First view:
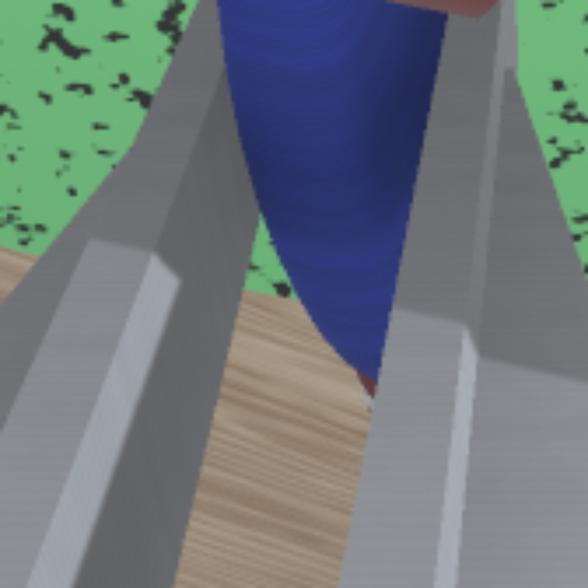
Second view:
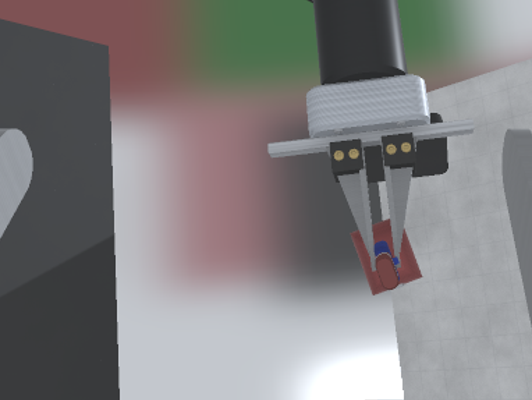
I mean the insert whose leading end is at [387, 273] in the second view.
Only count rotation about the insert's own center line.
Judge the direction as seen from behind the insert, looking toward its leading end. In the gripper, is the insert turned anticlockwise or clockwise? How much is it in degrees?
Clockwise, 14 degrees
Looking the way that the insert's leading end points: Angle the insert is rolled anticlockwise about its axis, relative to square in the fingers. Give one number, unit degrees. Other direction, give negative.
-14
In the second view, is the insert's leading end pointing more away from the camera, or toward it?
Toward
